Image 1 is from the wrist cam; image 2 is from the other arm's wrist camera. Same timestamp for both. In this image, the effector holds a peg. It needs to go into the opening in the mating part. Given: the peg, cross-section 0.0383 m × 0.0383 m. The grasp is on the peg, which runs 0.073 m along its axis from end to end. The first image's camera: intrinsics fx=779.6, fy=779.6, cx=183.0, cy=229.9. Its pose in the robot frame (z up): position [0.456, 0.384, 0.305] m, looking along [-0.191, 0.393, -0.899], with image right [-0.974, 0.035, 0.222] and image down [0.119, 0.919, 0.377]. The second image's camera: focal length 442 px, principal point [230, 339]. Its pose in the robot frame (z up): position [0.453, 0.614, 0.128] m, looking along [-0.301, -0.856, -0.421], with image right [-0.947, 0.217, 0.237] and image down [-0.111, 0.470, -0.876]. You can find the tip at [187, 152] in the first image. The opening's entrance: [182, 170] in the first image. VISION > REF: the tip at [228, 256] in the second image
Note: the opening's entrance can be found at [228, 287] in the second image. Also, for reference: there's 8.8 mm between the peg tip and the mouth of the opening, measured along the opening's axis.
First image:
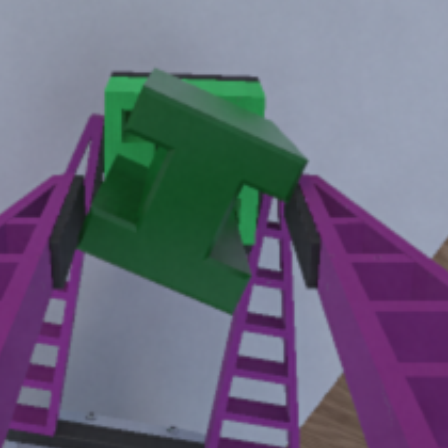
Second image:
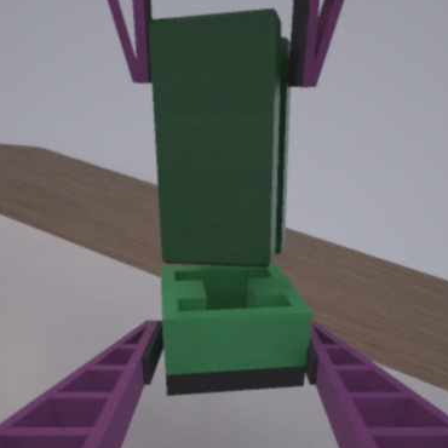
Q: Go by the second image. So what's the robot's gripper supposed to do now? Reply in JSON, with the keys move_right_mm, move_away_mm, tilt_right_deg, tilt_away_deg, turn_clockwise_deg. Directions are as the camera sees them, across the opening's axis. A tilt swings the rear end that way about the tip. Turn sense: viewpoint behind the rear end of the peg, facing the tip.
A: {"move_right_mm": 0.2, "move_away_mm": -9.1, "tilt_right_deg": 1, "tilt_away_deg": -8, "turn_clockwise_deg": -22}
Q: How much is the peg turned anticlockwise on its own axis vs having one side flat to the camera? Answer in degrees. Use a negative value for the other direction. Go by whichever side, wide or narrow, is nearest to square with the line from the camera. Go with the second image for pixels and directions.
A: -14
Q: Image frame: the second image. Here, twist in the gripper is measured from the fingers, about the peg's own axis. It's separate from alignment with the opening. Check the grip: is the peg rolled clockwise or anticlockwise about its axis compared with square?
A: Clockwise
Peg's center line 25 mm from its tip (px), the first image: [187, 166]
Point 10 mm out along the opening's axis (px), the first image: [182, 181]
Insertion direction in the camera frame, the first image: [0.00, -0.39, 0.92]
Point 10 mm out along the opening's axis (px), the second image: [228, 261]
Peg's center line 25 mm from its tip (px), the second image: [227, 187]
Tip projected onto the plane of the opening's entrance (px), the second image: [227, 278]
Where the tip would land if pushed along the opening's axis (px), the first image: [187, 143]
